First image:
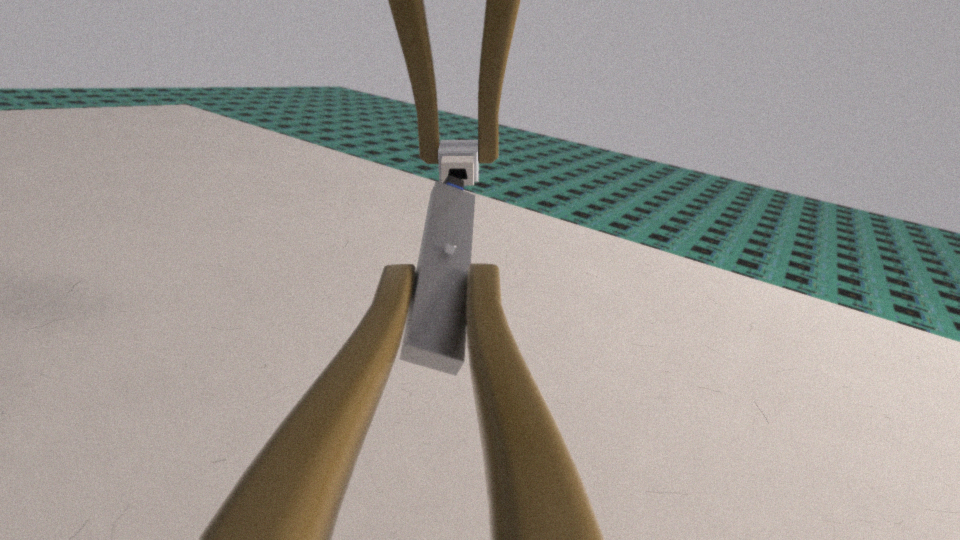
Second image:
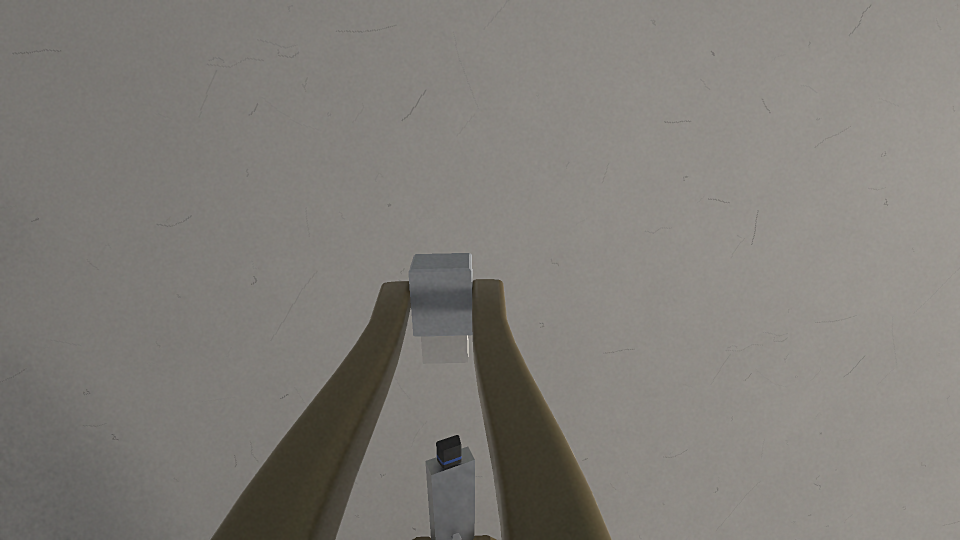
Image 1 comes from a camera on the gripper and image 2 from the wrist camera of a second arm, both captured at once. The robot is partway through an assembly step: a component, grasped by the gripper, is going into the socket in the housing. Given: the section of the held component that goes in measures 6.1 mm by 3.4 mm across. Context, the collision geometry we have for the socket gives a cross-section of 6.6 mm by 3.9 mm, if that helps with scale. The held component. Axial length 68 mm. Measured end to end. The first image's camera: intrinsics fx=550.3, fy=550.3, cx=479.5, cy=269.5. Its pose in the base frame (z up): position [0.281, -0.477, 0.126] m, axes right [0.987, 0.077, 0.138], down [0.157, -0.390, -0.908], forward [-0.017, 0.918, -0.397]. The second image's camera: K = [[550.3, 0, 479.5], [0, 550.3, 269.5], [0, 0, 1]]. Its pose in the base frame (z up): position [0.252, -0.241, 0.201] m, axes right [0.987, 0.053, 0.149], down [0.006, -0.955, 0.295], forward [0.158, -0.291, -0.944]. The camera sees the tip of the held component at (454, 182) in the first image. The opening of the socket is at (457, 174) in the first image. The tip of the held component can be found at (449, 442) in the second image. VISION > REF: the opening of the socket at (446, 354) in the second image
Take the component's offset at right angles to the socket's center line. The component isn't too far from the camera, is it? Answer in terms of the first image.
No, it isn't.

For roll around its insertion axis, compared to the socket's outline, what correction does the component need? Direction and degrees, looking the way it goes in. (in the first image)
Counterclockwise 23°

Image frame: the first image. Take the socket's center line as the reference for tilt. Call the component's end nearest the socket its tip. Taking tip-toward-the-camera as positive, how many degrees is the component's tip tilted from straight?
12 degrees

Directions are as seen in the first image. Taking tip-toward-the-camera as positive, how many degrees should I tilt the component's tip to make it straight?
-12 degrees
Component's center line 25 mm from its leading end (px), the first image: (448, 232)
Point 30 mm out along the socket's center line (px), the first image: (453, 206)
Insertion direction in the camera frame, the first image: [0.00, -0.46, 0.89]
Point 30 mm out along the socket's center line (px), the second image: (451, 456)
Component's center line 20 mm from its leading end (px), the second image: (451, 493)
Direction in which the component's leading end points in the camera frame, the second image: [0.01, -0.84, -0.54]
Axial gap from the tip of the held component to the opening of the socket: 22.2 mm
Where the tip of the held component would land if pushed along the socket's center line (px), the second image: (445, 364)
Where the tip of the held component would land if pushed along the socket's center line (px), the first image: (457, 160)

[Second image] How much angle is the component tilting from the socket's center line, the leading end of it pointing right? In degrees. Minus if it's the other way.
1

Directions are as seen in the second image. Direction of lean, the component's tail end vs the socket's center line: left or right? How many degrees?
1° left
